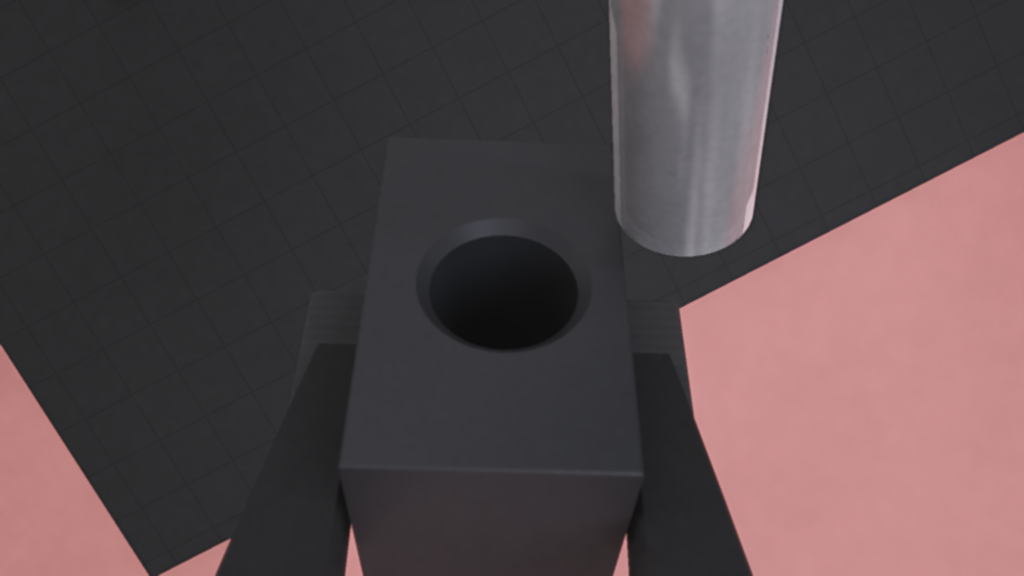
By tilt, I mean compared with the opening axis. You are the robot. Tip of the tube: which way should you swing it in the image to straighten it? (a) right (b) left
b

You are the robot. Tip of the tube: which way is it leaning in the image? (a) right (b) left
a

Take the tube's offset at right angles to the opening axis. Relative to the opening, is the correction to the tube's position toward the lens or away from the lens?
Toward the lens

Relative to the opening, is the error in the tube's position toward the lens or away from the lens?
Away from the lens

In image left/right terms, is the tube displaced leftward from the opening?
No

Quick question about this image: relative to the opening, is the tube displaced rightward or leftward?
It's displaced rightward.

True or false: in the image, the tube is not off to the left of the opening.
True

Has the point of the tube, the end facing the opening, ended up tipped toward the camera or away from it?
Away from it

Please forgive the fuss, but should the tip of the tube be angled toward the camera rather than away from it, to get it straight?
Yes
